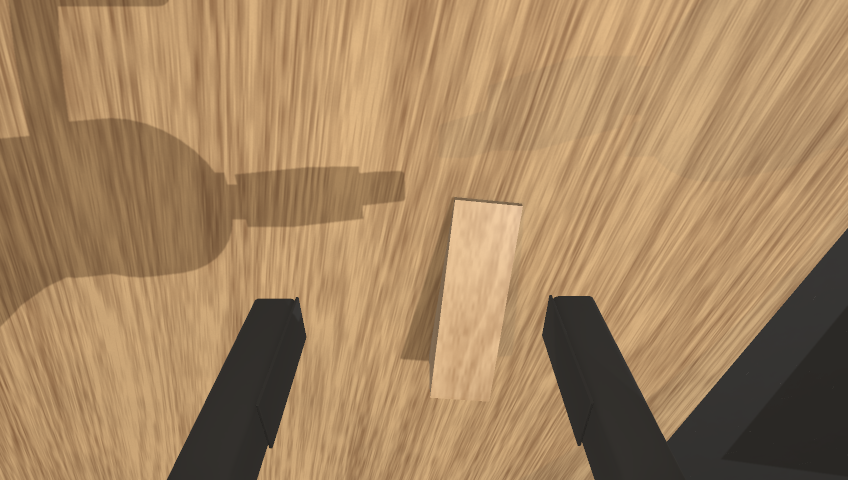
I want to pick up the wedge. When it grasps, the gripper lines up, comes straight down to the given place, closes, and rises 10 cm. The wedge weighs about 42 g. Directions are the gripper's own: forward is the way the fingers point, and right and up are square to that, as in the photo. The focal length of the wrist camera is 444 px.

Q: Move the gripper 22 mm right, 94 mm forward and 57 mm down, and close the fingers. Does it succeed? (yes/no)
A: yes
